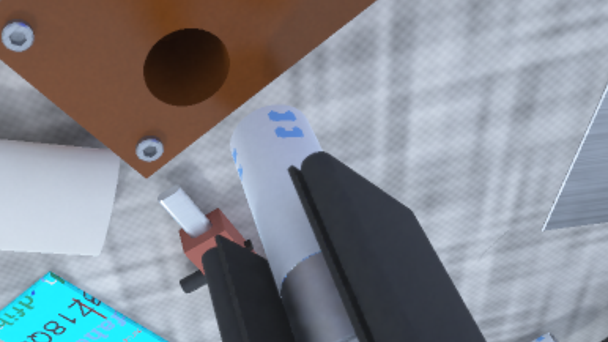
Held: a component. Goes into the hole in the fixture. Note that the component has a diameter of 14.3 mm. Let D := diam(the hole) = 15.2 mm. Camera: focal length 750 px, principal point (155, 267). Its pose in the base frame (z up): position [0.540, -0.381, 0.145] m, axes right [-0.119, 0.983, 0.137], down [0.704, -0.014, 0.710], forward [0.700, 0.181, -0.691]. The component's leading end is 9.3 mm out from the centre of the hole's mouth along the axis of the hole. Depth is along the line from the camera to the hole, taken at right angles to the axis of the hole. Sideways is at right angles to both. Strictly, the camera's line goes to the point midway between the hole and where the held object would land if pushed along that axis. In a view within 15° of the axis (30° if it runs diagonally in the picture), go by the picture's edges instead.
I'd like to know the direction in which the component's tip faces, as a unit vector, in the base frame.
[0.00, 0.00, -1.00]

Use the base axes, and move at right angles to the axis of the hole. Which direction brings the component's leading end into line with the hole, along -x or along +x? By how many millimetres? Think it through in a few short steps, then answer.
Move right ≈ -9.3 mm, along [-0.46, 0.89, 0.00]
Move farther from the camera ≈ -13.5 mm, along [0.89, 0.46, 0.00]
x: -9.3 × -0.46 + -13.5 × 0.89 = -7.7 mm
Answer: -x, 7.7 mm

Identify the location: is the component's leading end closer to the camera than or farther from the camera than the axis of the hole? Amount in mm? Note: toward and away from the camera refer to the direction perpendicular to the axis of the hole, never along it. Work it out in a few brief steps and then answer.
Tip at (269, 138), hole at (186, 68)
Gap along the axis ≈ 9.3 mm
Pushed straight in, it lands at (257, 108)
Its miss has a component of 63.0 px farther from the camera
Scale that way ≈ 4.68 px/mm
Offset = 63.0 / 4.68 = 13.5 mm
Answer: Farther, 13.5 mm

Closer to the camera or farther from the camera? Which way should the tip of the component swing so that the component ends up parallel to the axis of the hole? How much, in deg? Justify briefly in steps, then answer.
Tip at (269, 138)
30 mm back along its center line: (318, 258)
If it were straight, that would be at (318, 258)
The difference has a component of 0.0 px closer to the camera
At about 4.45 px/mm, that's 0.0 / 4.45 = 0.0 mm
Its tail end leans asin(0.0 / 30) = 0° that way
Answer: 0 degrees

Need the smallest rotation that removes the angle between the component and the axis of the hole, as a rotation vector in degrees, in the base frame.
[0, 0, 0]

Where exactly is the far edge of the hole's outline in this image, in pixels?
(200, 102)

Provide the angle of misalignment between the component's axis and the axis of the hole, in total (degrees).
0 degrees
